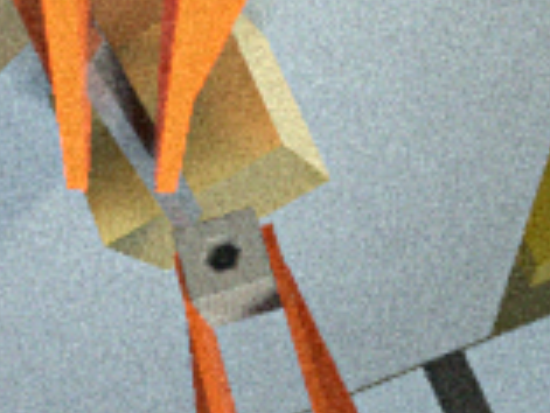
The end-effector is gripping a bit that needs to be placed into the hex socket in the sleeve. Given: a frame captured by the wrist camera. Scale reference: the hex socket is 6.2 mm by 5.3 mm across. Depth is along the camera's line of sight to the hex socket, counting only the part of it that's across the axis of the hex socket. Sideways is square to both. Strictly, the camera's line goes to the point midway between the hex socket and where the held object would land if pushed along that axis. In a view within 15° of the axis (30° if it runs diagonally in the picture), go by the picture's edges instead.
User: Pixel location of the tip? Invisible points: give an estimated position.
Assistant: (184, 212)
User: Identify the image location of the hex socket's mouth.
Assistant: (221, 254)
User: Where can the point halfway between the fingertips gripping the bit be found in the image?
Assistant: (122, 138)
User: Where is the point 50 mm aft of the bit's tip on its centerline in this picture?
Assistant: (102, 79)
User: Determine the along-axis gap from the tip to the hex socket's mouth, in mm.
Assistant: 27.1 mm
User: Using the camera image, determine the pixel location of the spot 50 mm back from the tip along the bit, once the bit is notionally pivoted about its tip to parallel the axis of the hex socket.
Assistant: (106, 84)
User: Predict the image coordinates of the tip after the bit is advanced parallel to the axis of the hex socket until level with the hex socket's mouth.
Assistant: (211, 256)
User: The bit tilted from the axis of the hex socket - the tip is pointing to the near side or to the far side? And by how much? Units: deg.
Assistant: Near side, 0.8 deg
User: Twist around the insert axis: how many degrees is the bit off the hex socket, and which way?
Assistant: 15.5°, clockwise
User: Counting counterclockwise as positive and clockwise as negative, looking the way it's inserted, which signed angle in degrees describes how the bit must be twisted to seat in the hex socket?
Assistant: 15.5°
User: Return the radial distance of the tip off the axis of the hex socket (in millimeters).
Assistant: 1.9 mm
